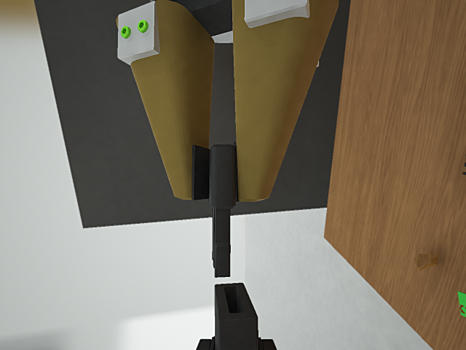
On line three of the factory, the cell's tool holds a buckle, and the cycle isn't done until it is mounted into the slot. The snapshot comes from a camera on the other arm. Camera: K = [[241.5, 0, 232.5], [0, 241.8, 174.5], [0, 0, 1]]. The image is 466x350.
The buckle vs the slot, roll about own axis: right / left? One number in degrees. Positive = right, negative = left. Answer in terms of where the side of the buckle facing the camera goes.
0

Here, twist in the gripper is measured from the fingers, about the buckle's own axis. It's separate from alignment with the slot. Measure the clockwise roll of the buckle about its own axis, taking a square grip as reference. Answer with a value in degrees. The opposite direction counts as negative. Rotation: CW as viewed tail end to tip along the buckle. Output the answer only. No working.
-31

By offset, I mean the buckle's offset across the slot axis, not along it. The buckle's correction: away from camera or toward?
Away from the camera.

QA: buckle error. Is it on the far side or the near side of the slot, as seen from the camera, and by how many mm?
Near side, 11 mm

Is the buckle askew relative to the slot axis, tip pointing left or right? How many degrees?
Left, 1°

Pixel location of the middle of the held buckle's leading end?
x=220, y=266

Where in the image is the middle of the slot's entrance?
x=233, y=298

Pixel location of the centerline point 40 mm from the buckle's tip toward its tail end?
x=220, y=157

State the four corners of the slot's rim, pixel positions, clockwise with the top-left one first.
x=223, y=286, x=236, y=286, x=245, y=312, x=229, y=313

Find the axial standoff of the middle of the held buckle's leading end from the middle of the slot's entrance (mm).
16 mm

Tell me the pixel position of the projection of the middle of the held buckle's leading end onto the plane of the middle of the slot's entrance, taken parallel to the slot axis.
x=220, y=312
